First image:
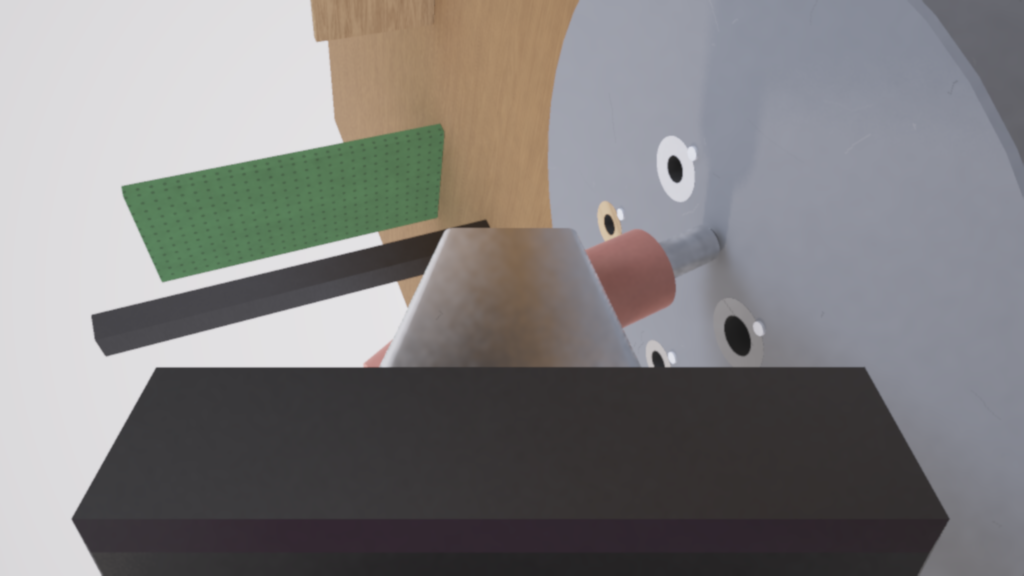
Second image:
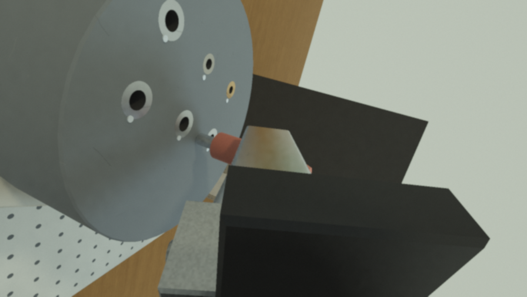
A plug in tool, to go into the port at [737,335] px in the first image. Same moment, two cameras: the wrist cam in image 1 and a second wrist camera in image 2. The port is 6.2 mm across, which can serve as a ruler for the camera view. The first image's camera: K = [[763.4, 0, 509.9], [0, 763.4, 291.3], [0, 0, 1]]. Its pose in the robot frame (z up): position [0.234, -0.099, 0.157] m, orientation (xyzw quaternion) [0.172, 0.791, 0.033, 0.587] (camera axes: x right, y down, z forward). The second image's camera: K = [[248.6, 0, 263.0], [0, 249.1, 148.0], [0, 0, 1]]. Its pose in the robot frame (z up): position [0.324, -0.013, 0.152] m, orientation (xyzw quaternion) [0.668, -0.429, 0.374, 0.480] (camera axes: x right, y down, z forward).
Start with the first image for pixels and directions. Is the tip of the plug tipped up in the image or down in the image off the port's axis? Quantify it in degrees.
8° up
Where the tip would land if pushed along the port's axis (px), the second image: [198, 138]
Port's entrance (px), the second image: [184, 124]
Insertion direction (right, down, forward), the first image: [0.92, -0.25, 0.31]
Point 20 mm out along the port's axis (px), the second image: [228, 139]
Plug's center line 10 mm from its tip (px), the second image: [216, 144]
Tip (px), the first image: [710, 240]
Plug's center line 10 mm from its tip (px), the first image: [654, 266]
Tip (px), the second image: [198, 138]
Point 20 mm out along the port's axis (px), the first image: [616, 375]
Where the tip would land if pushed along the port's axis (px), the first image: [713, 239]
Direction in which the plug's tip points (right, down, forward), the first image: [0.87, -0.38, 0.33]
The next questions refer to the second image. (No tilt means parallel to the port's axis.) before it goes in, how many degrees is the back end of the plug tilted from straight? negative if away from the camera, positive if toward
+8°
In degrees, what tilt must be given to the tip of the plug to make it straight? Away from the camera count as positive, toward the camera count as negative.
-8°
